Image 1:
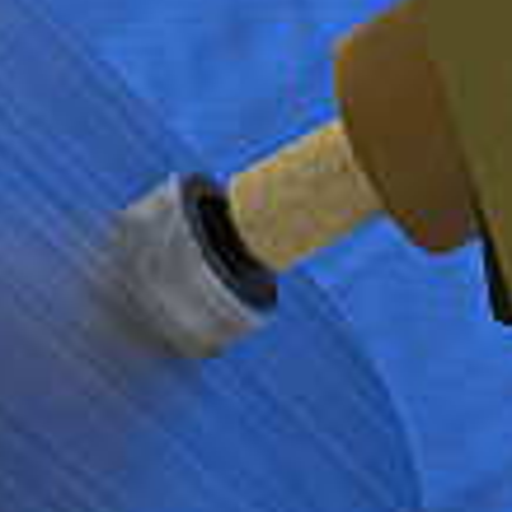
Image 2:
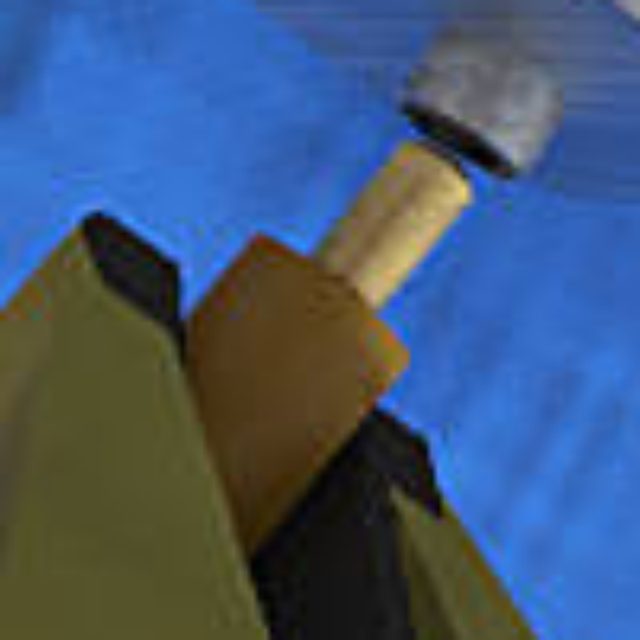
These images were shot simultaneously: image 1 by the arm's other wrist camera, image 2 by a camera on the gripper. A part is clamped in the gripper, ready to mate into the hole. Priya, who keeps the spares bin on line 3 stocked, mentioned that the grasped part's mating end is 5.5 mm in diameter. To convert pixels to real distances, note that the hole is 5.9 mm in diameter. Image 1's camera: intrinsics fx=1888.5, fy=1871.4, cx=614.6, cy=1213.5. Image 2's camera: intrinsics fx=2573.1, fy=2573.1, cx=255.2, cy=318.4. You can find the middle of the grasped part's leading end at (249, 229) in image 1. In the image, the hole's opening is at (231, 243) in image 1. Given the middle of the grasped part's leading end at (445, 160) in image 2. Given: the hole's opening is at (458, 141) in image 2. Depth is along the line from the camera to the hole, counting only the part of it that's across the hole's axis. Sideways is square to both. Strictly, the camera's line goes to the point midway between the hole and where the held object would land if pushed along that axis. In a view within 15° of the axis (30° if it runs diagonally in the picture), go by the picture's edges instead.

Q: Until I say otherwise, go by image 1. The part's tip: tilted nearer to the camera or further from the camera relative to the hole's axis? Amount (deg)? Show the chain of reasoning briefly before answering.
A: If it were straight, the part would be seen about 68° from end-on
It's seen about 62° from end-on
Its back end leans 68 - 62 = 6° nearer to the camera, so its tip points further from the camera
Final answer: Further, 6°
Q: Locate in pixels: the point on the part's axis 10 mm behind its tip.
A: (385, 154)
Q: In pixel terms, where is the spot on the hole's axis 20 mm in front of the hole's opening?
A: (509, 54)
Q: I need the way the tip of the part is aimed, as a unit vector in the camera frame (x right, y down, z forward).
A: [-0.86, 0.18, 0.47]
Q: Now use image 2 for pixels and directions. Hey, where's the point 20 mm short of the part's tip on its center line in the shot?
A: (235, 415)
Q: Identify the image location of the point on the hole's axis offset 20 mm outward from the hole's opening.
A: (280, 419)
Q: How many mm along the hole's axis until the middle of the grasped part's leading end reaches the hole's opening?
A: 1.5 mm
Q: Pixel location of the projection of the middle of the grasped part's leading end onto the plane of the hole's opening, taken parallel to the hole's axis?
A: (458, 140)
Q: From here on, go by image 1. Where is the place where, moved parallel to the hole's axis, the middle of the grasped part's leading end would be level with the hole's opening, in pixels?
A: (229, 242)
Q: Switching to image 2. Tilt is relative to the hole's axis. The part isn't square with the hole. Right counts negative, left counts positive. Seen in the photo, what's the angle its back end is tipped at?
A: 7°
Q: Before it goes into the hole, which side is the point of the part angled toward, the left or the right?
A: It's angled toward the right.
